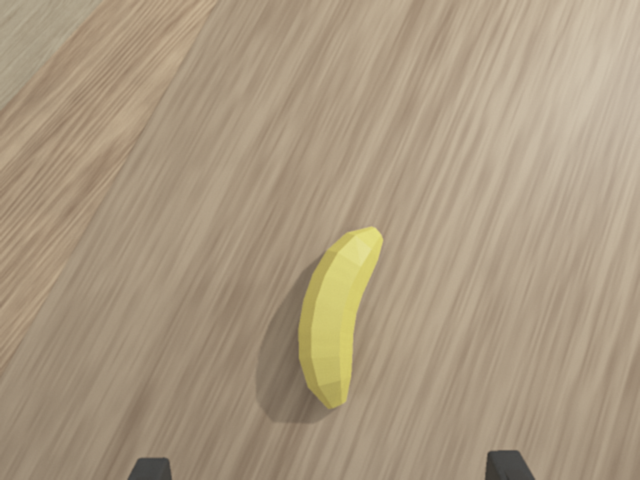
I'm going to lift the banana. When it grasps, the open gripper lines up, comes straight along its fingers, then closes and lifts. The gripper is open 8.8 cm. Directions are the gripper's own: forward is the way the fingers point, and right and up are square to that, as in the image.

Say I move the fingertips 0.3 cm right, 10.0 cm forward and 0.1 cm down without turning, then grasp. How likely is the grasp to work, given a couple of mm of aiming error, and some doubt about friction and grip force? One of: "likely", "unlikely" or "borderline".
borderline

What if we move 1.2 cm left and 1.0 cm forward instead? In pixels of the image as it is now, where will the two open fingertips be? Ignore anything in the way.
(143, 453) and (433, 447)

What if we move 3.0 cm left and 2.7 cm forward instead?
(108, 417) and (366, 412)

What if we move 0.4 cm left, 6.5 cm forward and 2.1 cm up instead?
(206, 310) and (422, 306)

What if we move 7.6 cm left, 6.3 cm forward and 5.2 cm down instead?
(62, 465) and (257, 461)

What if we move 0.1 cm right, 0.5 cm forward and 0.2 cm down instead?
(181, 469) and (480, 463)
